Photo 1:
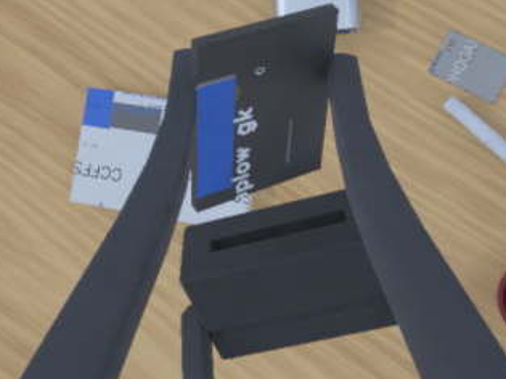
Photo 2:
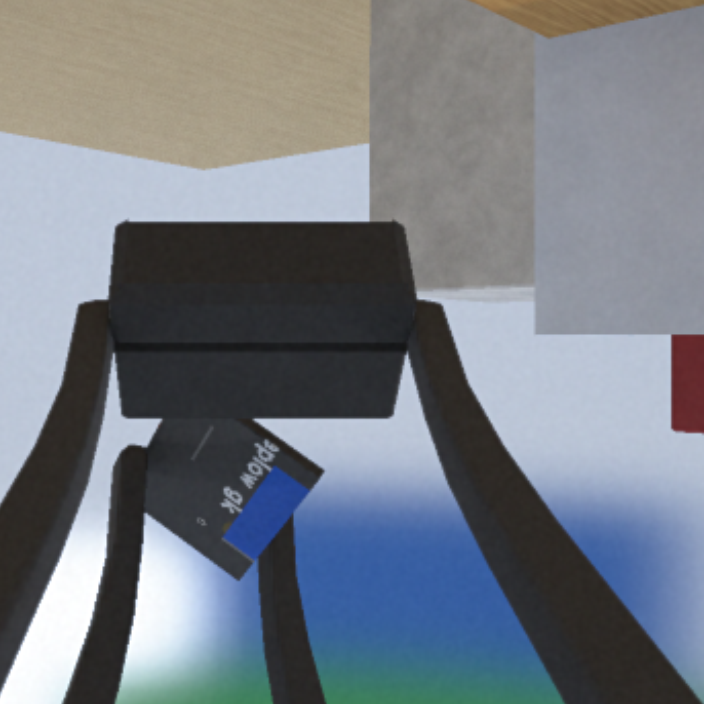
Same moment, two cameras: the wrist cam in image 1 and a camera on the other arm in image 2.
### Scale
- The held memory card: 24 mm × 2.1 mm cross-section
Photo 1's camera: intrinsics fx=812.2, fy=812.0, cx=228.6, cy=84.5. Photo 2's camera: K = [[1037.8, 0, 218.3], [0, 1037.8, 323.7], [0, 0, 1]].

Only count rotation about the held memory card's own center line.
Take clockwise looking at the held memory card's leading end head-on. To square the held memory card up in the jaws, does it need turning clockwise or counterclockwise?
counterclockwise

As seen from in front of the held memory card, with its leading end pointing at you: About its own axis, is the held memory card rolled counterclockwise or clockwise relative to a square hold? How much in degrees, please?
clockwise, 30 deg
